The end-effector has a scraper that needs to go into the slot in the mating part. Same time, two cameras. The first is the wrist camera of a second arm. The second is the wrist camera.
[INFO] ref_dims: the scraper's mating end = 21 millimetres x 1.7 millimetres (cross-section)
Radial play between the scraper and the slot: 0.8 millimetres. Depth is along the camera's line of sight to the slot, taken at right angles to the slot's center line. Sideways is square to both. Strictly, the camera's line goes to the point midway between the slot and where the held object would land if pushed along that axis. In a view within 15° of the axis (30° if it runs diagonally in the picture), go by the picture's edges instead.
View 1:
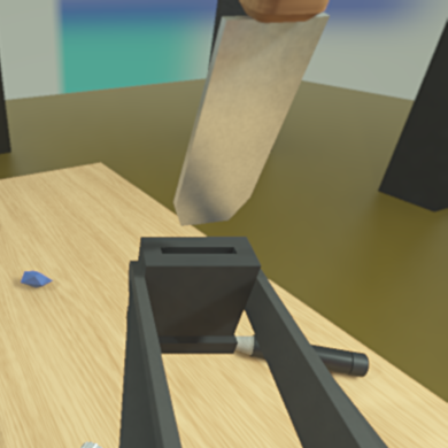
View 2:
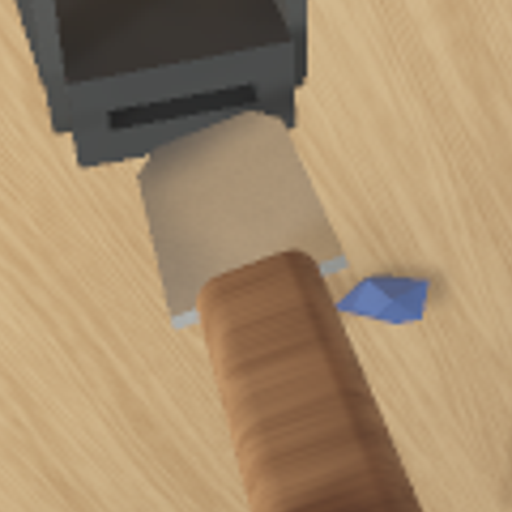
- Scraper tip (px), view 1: (204, 222)
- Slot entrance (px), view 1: (198, 250)
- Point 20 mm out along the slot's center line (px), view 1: (212, 192)
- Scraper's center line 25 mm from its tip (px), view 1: (232, 142)
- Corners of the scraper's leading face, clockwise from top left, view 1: (179, 224), (226, 218), (228, 220), (180, 226)
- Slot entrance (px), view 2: (183, 106)
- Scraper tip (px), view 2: (203, 132)
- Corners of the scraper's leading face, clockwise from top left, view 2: (154, 147), (250, 110), (251, 116), (156, 153)
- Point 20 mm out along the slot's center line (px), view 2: (205, 175)
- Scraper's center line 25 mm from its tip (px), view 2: (227, 202)
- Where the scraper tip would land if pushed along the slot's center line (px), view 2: (189, 93)
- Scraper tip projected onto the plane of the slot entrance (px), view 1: (196, 254)
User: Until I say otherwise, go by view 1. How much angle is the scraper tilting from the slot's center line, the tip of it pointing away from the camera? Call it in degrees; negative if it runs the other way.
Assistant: +7
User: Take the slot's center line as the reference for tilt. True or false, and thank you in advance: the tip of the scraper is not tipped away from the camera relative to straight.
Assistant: False
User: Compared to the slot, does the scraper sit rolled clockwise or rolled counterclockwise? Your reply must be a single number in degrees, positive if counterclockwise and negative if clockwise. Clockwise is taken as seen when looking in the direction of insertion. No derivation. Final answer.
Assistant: +12
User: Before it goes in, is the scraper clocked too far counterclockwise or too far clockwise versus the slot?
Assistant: counterclockwise
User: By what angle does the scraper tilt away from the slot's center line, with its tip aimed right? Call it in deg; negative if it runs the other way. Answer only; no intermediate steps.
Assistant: -4
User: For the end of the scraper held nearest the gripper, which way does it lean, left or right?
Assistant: right
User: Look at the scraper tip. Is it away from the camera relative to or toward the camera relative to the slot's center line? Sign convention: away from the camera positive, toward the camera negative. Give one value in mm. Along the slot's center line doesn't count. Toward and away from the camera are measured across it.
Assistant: -2
